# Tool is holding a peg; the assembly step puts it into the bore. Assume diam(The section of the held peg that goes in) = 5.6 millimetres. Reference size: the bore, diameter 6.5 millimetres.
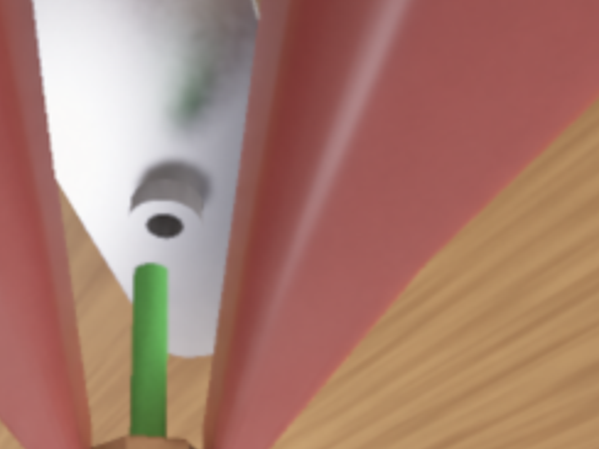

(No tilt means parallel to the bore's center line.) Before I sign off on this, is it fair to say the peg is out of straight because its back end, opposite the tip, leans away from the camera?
Yes

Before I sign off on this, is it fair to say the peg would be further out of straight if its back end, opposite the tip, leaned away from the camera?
Yes

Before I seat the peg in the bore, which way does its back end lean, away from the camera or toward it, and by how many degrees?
Away from the camera, by 9 degrees.

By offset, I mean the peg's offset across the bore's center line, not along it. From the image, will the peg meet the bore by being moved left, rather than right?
No

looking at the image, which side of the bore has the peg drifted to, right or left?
left

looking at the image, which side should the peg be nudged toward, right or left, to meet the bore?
right

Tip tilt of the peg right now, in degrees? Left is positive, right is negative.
+4°

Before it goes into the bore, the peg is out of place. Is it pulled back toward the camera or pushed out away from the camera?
Pulled back

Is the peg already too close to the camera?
Yes

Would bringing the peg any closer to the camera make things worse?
Yes
